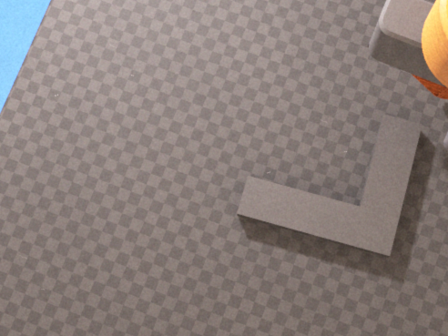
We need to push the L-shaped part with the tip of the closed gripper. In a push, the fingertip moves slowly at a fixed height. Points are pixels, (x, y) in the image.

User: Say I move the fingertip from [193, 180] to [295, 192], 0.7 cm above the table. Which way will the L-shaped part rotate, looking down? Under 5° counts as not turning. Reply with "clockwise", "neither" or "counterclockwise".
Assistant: neither
